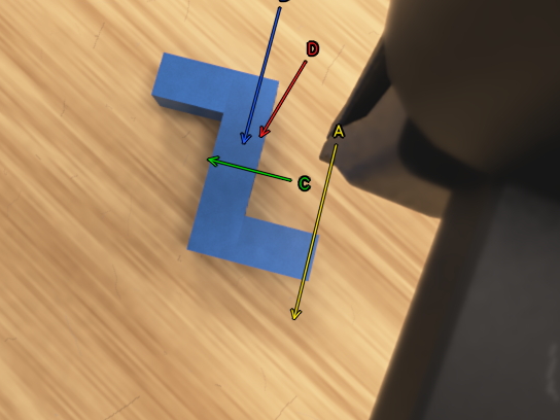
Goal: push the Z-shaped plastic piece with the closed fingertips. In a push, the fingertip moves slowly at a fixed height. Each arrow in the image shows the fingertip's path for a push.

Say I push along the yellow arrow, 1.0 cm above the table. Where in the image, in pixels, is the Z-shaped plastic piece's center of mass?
[234, 166]

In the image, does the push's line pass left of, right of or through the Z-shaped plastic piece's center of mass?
Right of it

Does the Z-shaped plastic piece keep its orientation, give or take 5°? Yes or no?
No
